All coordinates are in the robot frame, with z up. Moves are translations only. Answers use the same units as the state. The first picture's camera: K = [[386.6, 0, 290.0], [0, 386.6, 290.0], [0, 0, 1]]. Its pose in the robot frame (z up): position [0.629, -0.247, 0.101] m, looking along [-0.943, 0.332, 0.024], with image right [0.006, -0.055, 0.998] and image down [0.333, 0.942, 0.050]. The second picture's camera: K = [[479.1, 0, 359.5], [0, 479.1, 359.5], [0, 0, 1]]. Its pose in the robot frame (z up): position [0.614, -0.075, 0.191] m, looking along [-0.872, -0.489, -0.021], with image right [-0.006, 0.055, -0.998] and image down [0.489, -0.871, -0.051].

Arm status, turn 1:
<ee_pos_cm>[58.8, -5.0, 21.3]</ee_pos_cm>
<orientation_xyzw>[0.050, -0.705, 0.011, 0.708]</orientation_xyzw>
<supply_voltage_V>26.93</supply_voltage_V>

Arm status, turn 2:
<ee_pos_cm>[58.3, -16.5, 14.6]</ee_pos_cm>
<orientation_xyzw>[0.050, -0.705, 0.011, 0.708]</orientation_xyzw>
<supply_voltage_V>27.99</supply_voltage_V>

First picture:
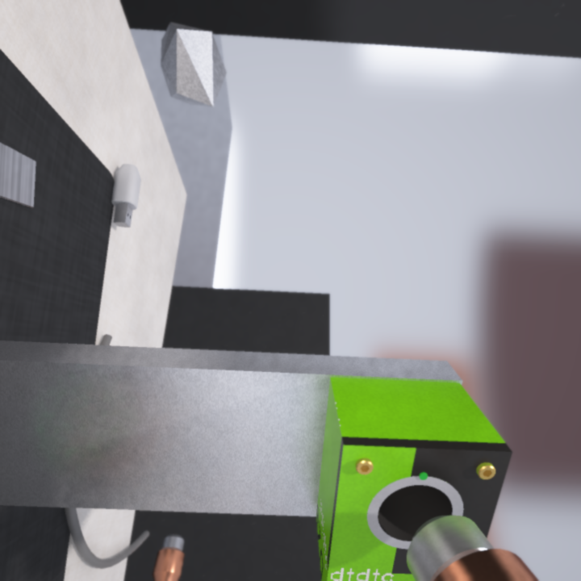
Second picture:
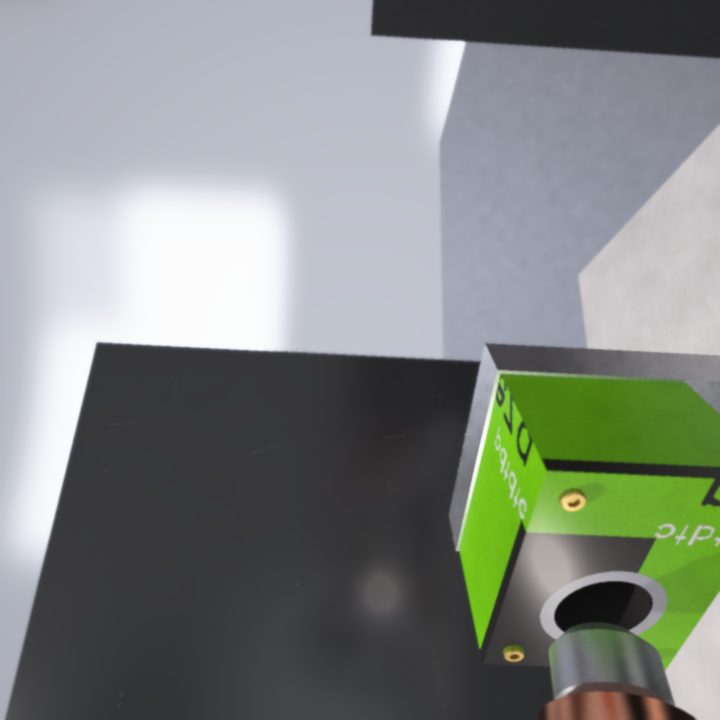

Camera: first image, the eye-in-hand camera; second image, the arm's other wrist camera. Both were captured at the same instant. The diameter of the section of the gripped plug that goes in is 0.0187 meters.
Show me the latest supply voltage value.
27.99 V
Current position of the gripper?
[58.3, -16.5, 14.6]
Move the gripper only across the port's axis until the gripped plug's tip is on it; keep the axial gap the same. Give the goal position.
[58.3, -16.5, 14.3]
